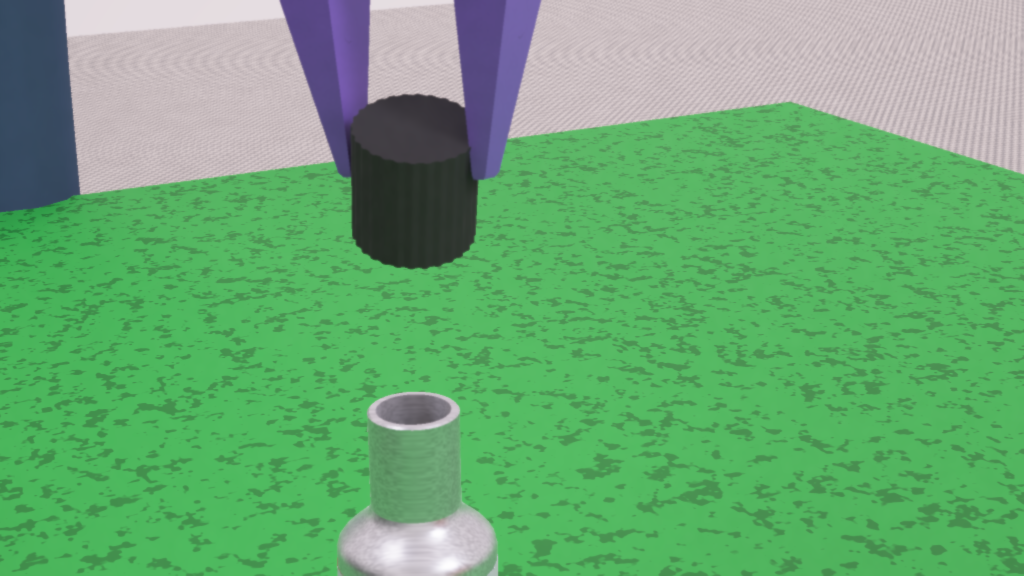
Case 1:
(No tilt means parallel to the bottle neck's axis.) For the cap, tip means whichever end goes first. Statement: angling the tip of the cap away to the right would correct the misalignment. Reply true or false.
true
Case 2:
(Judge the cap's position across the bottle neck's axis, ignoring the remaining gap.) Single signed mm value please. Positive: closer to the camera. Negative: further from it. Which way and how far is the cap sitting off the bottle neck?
-2.2
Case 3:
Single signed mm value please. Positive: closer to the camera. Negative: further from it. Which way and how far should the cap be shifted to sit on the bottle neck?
2.2
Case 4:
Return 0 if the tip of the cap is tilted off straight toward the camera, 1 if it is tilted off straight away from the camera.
1
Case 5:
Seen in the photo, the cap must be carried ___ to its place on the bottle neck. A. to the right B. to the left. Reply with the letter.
B
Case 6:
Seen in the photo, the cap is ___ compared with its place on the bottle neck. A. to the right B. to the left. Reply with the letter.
A
